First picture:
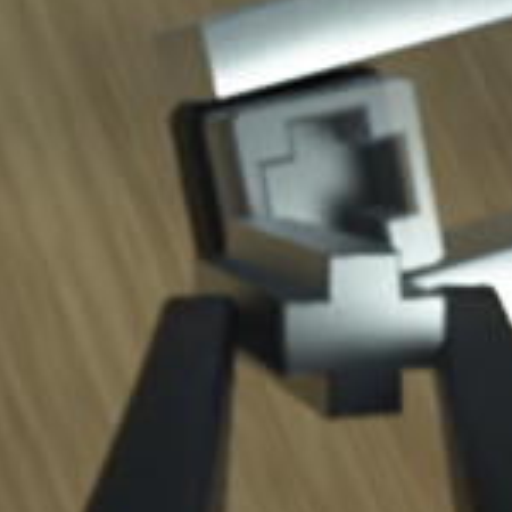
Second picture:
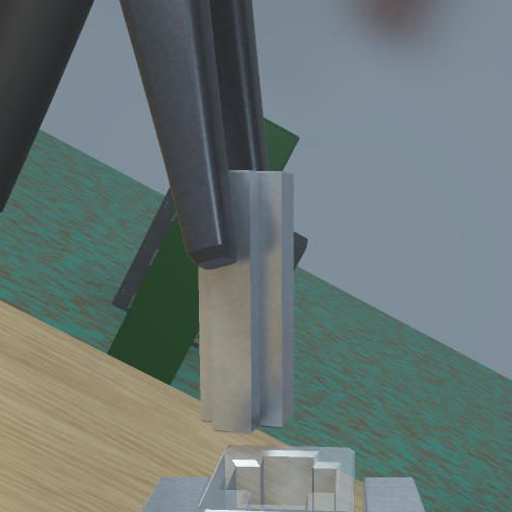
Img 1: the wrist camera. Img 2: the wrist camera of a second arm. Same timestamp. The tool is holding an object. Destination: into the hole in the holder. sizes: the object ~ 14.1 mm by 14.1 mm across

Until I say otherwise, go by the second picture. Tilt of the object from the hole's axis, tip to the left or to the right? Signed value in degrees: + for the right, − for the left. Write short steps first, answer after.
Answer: Tip at (247, 419)
30 mm back along its center line: (246, 240)
If it were straight, that would be at (244, 241)
The difference has a component of 1.8 px to the right
At about 6.24 px/mm, that's 1.8 / 6.24 = 0.3 mm
Its tail end leans asin(0.3 / 30) = 1° that way, so its tip points to the left
Final answer: -1
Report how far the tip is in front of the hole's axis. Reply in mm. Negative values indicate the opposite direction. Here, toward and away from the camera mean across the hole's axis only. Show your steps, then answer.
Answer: The second picture: tip at (247, 419), hole at (282, 475)
The first picture: tip at (257, 283), hole at (340, 189)
Let g be the gap along the axis, d the offset away from the second picture's camera, and s the offset to the right in the second picture
s ≈ -5.4 mm
In the second picture it looks 9.2 mm out along the axis: 0.89 g + 0.45 d + 0.01 s = 9.2
In the first picture it looks -7.5 mm out along the axis: 0.33 g - 0.84 d - 0.44 s = -7.5
Solving: g = 3.7 mm, d = 13.2 mm
Final answer: -13.2
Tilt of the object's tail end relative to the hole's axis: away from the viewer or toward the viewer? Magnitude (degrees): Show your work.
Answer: If it were straight, the object would be seen about 68° from end-on
It's seen about 71° from end-on
Its tail end leans 71 - 68 = 3° away from the viewer, so its tip points toward the viewer
Final answer: Away, 3°
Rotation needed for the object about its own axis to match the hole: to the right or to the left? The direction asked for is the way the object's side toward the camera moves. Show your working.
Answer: Across its tip, its midline runs from (208, 416) to (288, 422)
Matched to the hole, that would run from (206, 418) to (289, 420)
So it's rolled about 10° to the left
Final answer: Right
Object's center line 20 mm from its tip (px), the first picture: (303, 305)
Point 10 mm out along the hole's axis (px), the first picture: (371, 193)
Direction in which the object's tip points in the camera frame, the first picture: [-0.21, -0.13, 0.97]
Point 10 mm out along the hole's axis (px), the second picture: (282, 412)
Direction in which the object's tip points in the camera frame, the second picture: [-0.01, 0.99, 0.11]
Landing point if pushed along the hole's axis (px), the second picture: (248, 440)
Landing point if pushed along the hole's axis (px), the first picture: (248, 280)
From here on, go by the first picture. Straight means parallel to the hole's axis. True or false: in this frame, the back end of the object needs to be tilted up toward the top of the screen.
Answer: True
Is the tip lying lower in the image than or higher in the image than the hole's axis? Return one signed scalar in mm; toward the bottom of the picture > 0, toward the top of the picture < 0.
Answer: 11.8
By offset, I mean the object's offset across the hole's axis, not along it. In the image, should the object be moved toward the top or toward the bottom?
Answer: Top
